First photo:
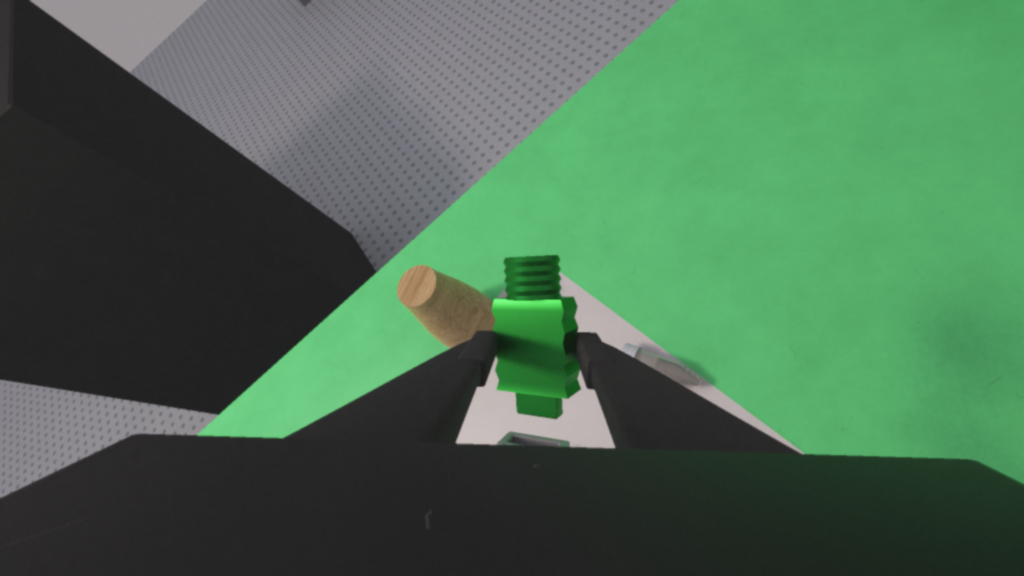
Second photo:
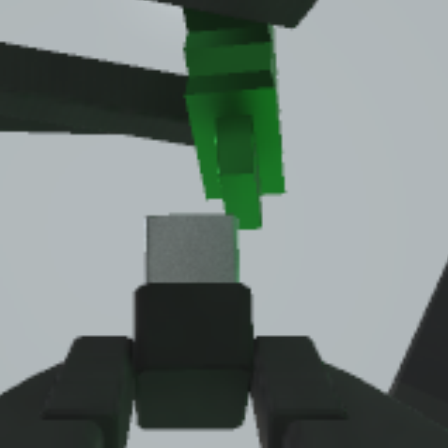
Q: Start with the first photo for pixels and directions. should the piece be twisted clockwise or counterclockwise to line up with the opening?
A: counterclockwise

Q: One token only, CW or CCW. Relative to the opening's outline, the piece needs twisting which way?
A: CCW

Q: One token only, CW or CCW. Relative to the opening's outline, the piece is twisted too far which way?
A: CW

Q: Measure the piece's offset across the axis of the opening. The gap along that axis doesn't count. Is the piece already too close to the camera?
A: No

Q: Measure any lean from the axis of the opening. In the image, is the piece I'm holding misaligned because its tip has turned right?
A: Yes

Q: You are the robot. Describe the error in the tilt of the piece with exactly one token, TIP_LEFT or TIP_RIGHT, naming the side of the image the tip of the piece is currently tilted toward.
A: TIP_RIGHT

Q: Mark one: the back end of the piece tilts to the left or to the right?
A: left

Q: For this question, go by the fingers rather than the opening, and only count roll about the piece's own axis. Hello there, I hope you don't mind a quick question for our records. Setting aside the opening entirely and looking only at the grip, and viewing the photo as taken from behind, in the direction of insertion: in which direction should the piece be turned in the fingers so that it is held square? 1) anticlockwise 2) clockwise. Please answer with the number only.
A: 1

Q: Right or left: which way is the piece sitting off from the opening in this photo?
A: right

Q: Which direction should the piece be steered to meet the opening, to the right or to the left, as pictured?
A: It should be steered to the left.

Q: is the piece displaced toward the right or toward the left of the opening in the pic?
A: toward the right
